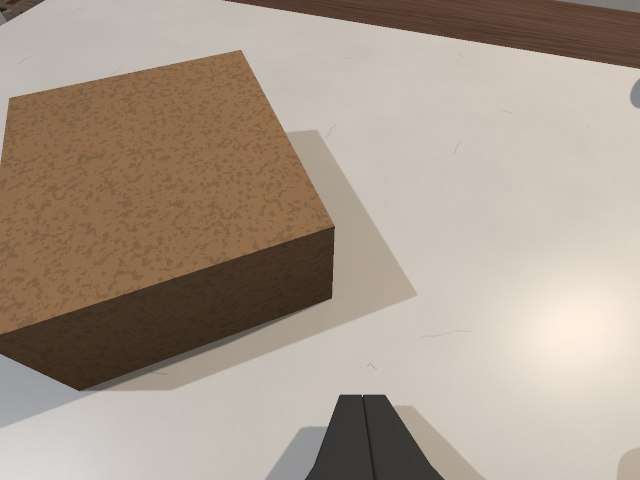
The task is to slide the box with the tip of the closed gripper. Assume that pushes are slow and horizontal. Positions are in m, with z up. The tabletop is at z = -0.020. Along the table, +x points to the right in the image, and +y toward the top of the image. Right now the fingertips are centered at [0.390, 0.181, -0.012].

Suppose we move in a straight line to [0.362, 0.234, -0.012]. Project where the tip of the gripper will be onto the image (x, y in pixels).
[270, 247]

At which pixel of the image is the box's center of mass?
[170, 198]

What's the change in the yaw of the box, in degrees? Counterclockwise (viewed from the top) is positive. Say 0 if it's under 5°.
11

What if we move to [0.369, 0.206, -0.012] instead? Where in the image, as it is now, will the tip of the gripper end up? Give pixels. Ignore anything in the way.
[287, 323]
